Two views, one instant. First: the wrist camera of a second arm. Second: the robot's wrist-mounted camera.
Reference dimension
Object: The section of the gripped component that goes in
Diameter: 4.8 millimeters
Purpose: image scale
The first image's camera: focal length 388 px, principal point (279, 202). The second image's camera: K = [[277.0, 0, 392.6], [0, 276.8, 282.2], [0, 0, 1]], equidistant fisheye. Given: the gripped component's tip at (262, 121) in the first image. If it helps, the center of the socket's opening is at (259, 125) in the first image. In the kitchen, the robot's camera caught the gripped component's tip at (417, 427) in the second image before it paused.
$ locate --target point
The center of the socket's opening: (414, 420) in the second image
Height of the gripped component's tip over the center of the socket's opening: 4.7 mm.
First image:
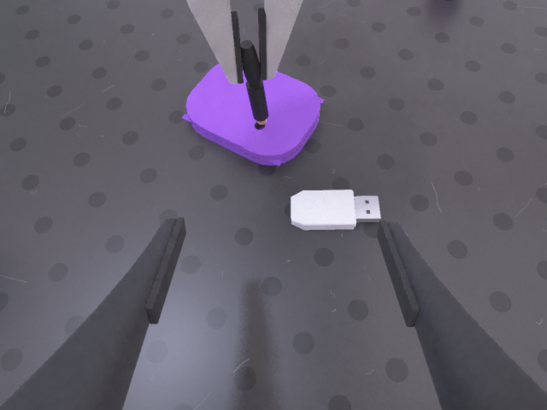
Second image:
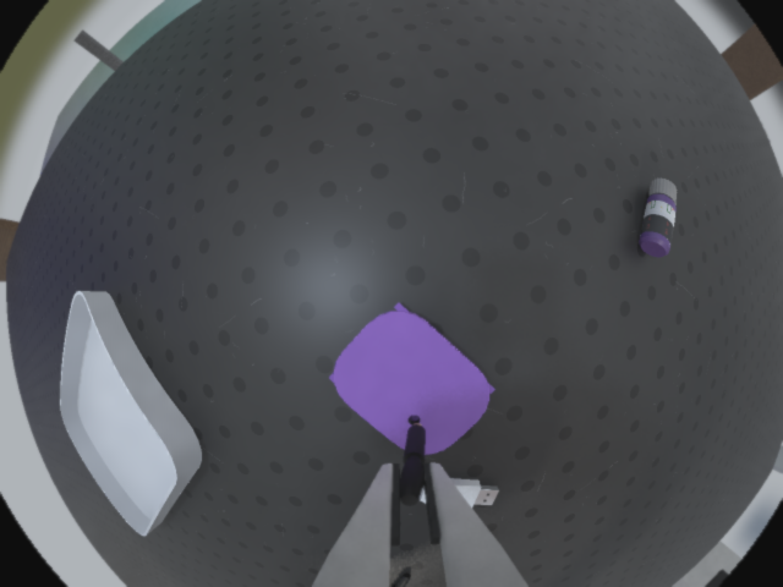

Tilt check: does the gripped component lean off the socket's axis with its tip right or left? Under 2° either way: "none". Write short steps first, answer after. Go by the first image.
Tip at (262, 121)
30 mm back along its center line: (253, 79)
If it were straight, that would be at (257, 78)
The difference has a component of 3.7 px left
At about 2.27 px/mm, that's 3.7 / 2.27 = 1.6 mm
Its tail end leans asin(1.6 / 30) = 3° that way, so its tip points right
=> Right
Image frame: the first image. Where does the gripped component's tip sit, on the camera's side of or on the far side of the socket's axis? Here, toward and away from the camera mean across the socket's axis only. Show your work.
The first image: tip at (262, 121), socket at (259, 125)
The second image: tip at (417, 427), socket at (414, 420)
Let g be the gap along the axis, d the offset away from the first image's camera, and s the offset to the right in the first image
s ≈ 1.5 mm
In the first image it looks 2.0 mm out along the axis: 0.61 g + 0.79 d = 2.0
In the second image it looks 3.3 mm out along the axis: 0.44 g - 0.89 d + 0.1 s = 3.3
Solving: g = 4.8 mm, d = -1.2 mm
=> Camera's side
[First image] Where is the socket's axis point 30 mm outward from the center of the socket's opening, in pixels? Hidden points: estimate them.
(254, 84)
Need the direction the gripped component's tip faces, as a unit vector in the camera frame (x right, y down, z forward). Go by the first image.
[0.08, 0.43, 0.90]
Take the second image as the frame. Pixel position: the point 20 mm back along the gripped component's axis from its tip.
(414, 450)
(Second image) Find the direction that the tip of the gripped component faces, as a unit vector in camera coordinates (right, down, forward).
[0.12, 0.04, 0.99]
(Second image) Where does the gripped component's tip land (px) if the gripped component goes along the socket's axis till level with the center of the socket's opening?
(417, 422)
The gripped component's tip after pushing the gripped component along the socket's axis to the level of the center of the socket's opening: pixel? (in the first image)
(262, 126)
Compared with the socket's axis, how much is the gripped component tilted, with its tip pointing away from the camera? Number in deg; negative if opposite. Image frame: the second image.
0
